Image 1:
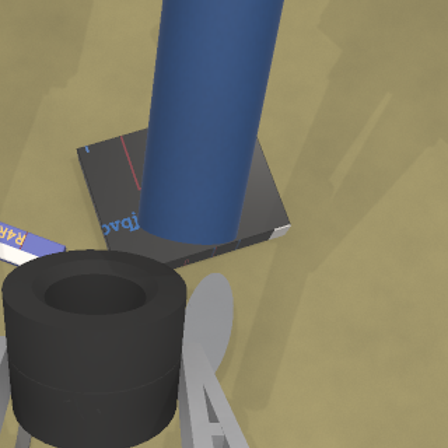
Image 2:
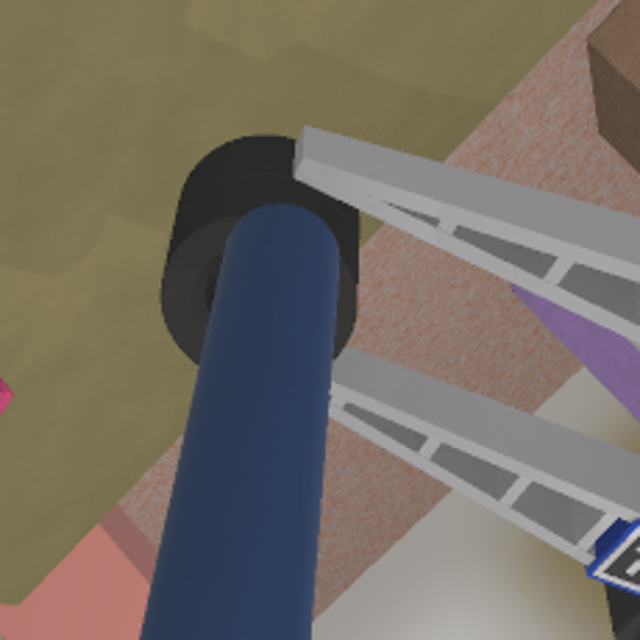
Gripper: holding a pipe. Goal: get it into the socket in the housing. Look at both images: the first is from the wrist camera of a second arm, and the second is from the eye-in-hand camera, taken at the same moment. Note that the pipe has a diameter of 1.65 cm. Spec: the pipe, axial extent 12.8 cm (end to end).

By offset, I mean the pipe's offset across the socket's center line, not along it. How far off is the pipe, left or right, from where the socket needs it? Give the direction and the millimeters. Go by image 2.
3 mm right
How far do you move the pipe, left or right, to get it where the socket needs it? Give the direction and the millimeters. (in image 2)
3 mm left
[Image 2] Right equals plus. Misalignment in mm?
3 mm
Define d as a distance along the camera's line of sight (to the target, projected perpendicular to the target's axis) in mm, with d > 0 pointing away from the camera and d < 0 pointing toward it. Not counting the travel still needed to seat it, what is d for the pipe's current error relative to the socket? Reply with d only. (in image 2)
-15
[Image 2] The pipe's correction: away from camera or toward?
Away from the camera.
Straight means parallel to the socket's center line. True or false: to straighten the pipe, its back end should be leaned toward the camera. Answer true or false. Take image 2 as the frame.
false
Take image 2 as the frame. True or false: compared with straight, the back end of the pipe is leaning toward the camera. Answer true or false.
true
